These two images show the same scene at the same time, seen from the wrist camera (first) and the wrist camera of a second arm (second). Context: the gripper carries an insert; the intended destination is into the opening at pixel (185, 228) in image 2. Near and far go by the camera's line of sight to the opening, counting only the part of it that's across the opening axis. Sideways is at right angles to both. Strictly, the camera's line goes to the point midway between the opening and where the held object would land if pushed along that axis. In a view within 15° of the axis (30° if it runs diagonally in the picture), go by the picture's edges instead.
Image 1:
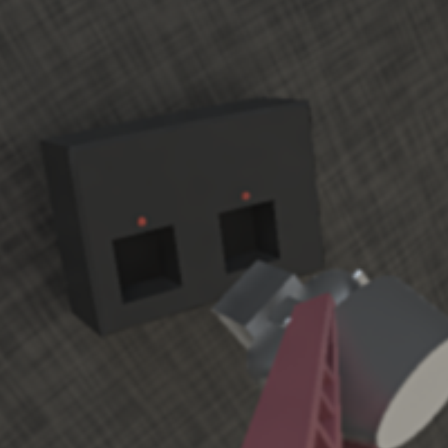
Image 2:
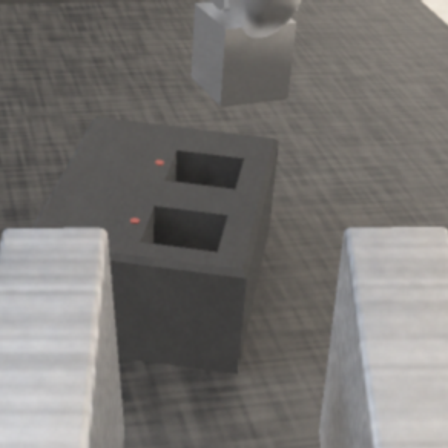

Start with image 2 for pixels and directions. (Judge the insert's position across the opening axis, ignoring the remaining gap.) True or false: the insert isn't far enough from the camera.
False
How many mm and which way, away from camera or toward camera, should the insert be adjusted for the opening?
12.9 mm toward the camera.
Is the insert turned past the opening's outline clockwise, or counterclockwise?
counterclockwise
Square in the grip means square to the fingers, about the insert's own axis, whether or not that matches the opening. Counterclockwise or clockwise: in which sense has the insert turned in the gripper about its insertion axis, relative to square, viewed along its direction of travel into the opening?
Counterclockwise
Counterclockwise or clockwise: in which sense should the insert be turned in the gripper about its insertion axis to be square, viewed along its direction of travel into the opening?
Clockwise
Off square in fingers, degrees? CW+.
-8.5°
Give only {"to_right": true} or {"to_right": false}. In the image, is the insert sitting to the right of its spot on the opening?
{"to_right": true}
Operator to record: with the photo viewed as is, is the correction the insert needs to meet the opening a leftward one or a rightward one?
Leftward
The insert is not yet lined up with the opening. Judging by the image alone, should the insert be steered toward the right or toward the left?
Toward the left
